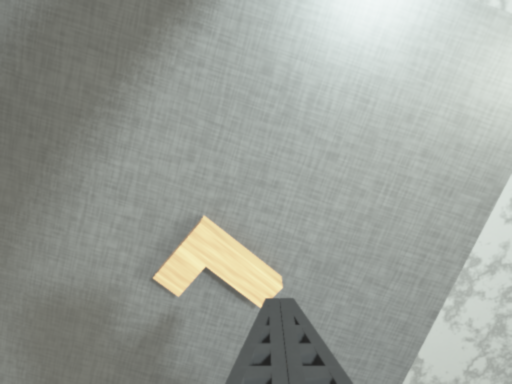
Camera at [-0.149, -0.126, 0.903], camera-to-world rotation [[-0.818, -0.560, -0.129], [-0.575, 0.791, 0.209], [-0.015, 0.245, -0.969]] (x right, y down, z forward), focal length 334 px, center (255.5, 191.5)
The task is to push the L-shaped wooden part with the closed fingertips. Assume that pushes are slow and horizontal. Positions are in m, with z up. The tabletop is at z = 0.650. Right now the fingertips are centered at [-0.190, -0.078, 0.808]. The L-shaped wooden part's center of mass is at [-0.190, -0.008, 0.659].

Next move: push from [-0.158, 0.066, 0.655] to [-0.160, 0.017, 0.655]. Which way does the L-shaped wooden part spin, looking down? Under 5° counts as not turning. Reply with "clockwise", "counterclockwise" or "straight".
clockwise
